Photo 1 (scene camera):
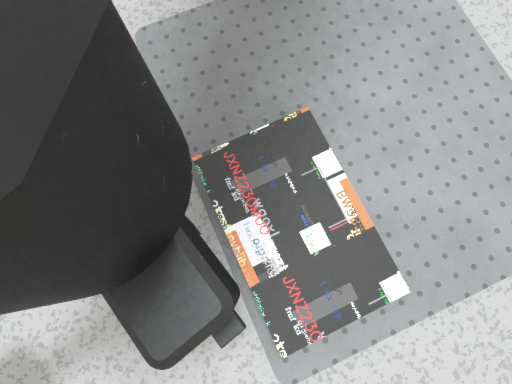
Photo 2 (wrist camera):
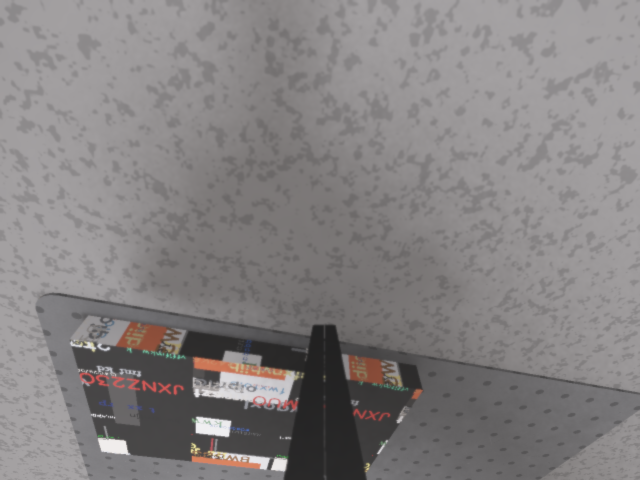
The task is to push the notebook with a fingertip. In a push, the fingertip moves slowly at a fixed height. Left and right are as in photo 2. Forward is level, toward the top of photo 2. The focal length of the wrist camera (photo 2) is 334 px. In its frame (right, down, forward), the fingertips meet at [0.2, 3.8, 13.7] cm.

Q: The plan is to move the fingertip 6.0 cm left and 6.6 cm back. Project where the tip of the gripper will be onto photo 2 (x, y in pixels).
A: [209, 416]

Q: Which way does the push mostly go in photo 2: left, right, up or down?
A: left

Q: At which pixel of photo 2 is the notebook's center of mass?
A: [248, 411]

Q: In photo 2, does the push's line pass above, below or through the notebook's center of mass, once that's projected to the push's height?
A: Above it

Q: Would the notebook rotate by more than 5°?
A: Yes

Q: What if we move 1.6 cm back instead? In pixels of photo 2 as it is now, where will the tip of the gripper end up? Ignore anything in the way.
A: [323, 356]

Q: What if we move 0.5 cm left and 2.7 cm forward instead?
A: [312, 281]

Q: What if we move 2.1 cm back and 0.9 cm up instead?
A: [323, 380]

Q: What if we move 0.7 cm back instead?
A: [324, 342]

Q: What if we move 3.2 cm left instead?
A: [247, 331]
